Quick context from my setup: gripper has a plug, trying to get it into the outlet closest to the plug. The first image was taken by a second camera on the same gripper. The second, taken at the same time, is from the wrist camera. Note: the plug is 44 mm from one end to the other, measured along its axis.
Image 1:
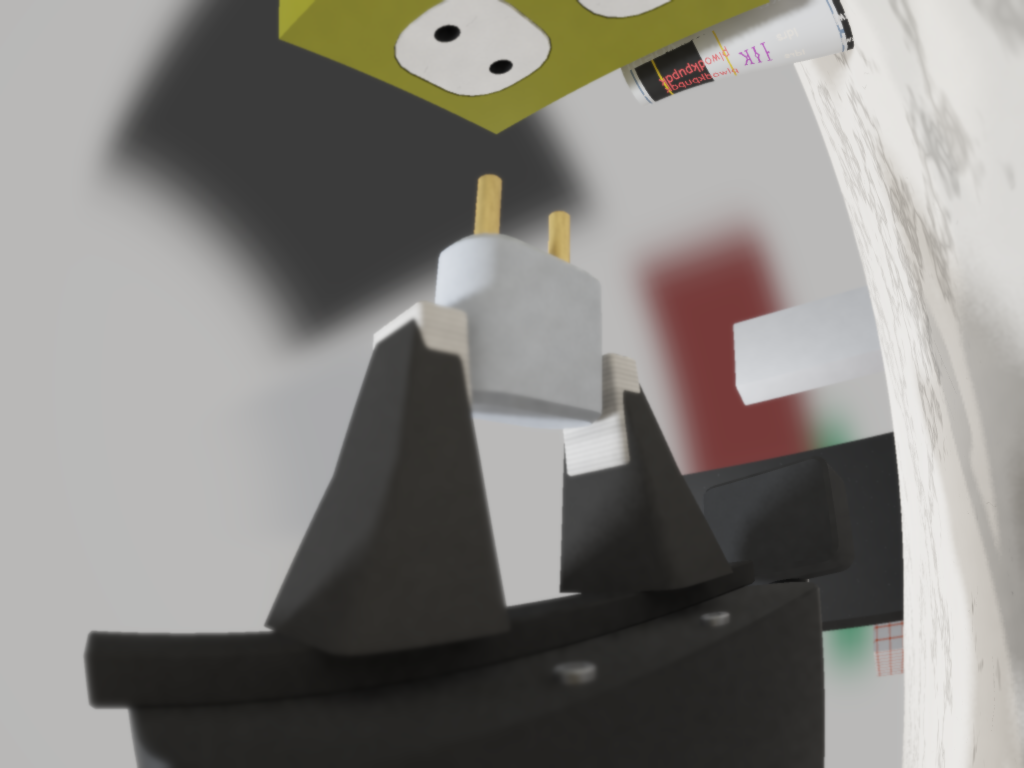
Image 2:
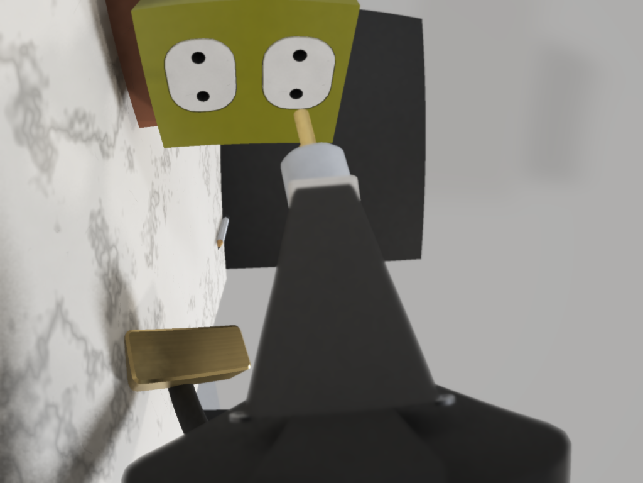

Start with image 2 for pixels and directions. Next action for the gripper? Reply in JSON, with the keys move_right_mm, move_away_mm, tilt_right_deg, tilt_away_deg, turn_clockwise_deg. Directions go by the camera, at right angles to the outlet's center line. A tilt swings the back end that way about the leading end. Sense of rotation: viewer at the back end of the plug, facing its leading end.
{"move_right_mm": 0.7, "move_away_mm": 3.4, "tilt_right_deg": -5, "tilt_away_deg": -15, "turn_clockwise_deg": 11}
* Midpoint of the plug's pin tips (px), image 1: (526, 197)
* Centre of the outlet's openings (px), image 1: (475, 50)
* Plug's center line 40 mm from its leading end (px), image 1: (519, 396)
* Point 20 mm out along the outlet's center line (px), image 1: (493, 119)
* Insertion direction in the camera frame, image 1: [-0.21, -0.97, 0.10]
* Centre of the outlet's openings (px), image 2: (298, 75)
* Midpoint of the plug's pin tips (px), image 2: (302, 129)
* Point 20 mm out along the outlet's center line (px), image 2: (301, 103)
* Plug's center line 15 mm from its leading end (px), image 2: (312, 169)
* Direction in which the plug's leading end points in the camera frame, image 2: [-0.22, -0.94, 0.26]
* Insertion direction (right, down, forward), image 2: [-0.12, -0.86, 0.50]
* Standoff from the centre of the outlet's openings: 39 mm
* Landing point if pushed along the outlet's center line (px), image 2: (295, 68)
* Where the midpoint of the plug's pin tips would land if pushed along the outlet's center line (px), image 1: (489, 53)
